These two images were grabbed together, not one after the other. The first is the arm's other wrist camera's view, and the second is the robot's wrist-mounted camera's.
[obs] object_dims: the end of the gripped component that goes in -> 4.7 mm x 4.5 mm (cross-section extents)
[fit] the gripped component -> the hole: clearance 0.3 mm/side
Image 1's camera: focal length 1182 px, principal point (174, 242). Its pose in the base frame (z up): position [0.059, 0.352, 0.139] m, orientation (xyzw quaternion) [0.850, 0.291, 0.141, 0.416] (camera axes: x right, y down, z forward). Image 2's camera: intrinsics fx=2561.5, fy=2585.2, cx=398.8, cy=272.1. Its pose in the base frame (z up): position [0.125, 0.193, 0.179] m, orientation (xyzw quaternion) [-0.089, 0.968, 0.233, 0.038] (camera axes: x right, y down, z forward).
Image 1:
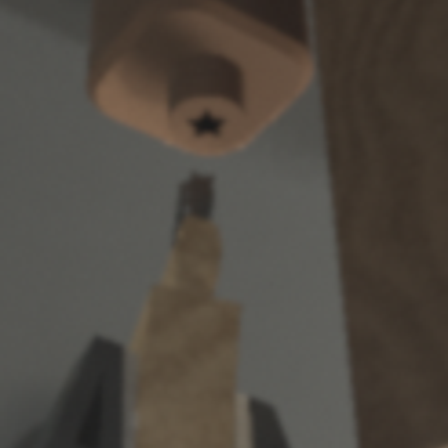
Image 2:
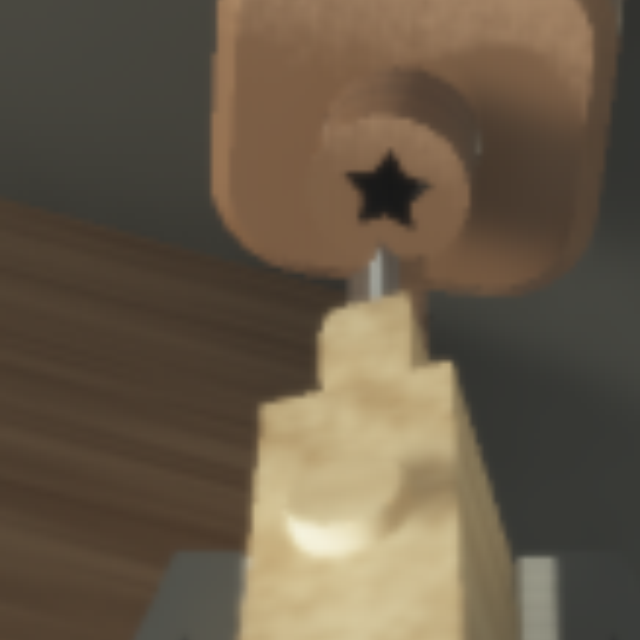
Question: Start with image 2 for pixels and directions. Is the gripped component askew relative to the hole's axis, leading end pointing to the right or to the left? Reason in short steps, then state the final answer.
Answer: Leading end at (391, 275)
30 mm back along its center line: (389, 557)
If it were straight, that would be at (321, 544)
The difference has a component of 69.5 px to the right
At about 19.94 px/mm, that's 69.5 / 19.94 = 3.5 mm
Its rear end leans asin(3.5 / 30) = 7° that way, so its leading end points to the left
Answer: Left

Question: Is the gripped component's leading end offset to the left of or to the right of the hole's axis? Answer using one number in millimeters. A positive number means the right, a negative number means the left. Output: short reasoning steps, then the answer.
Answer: Leading end at (391, 275), hole at (387, 192)
Gap along the axis ≈ 11.1 mm
Pushed straight in, it lands at (411, 197)
Its miss has a component of 24.2 px to the right
Scale that way ≈ 15.54 px/mm
Offset = 24.2 / 15.54 = 1.6 mm
Answer: 1.6

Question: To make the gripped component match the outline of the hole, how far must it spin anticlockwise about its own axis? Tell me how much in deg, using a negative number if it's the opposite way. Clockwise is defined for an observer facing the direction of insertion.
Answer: -20

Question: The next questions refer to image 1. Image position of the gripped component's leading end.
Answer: (199, 182)

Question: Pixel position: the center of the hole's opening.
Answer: (207, 124)

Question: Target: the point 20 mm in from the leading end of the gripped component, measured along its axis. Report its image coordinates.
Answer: (185, 304)

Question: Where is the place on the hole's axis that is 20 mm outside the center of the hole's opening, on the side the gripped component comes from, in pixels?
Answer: (209, 243)

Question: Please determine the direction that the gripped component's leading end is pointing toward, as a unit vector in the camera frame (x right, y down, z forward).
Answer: [0.09, -0.74, 0.67]

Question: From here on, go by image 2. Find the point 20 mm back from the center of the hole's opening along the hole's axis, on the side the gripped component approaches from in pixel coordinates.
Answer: (346, 338)

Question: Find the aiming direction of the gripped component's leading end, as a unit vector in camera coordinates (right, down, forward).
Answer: [0.00, -0.47, 0.88]

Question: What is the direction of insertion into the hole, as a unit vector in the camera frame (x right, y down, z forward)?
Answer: [0.11, -0.44, 0.89]

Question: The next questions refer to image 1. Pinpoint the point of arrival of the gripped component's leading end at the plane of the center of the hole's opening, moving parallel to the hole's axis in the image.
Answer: (198, 119)

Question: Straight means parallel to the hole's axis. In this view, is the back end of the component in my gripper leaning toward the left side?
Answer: Yes

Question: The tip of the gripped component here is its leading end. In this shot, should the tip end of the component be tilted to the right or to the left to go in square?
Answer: It should be tilted to the left.
